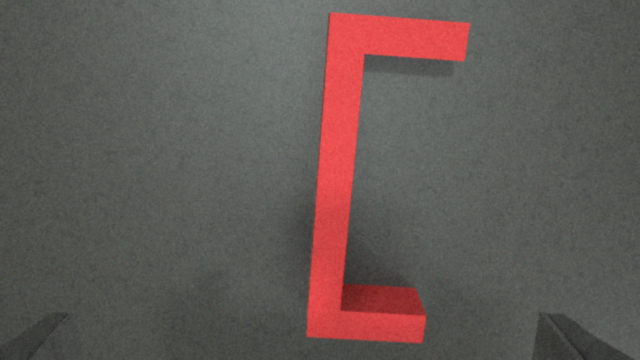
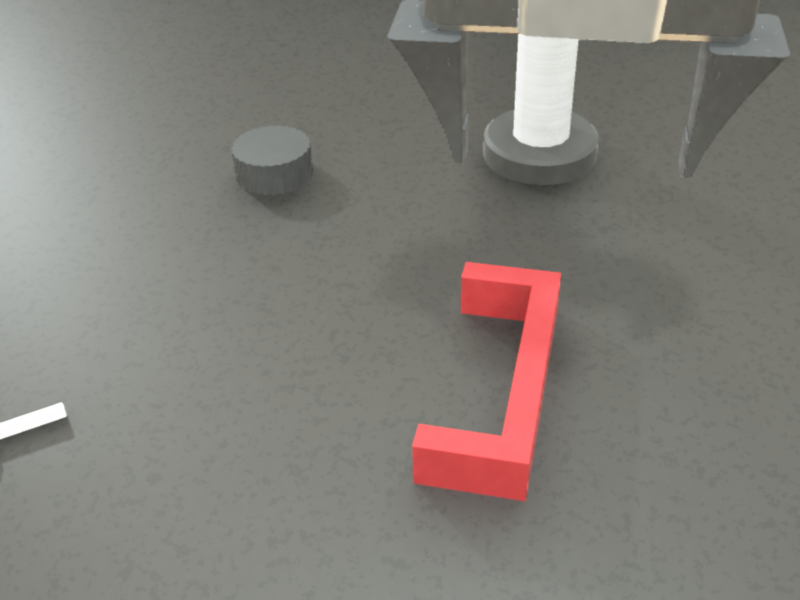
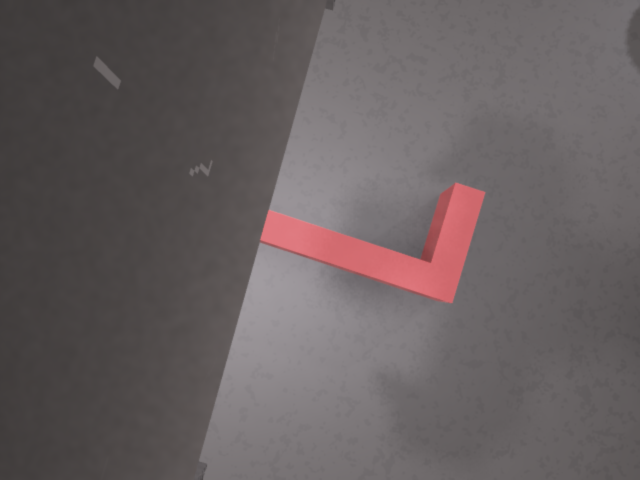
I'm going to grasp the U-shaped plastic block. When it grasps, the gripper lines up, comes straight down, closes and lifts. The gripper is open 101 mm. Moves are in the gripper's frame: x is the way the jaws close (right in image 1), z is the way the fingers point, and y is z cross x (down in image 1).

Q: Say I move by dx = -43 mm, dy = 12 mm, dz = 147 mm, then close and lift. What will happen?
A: A finger hits the U-shaped plastic block on the way in.

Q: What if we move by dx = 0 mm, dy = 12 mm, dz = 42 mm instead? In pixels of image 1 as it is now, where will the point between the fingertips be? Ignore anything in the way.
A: (309, 294)
